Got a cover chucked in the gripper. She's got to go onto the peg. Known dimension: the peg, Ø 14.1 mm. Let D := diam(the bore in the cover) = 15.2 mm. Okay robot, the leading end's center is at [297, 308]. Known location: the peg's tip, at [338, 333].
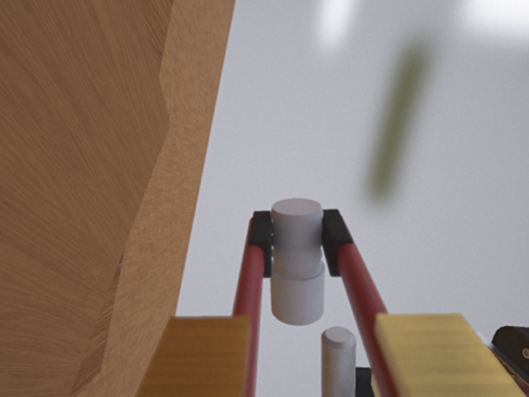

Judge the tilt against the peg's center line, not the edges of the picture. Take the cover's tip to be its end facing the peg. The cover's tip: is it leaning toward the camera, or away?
away
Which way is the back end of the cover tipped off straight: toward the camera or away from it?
The back end is tipped toward the camera.
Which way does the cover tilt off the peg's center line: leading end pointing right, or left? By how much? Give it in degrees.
Left, 1 degree
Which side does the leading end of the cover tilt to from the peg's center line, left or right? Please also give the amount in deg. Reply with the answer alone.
Left, 1 degree
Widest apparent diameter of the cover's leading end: 53 px
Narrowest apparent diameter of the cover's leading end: 33 px
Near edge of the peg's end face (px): [339, 342]
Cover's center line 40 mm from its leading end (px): [296, 216]
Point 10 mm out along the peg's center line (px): [338, 311]
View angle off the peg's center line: 55 degrees
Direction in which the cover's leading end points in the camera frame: [0.04, 0.94, 0.33]
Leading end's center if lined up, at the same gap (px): [338, 308]
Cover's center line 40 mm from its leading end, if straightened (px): [295, 212]
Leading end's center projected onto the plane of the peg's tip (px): [298, 334]
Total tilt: 5 degrees
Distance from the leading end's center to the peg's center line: 16.3 mm
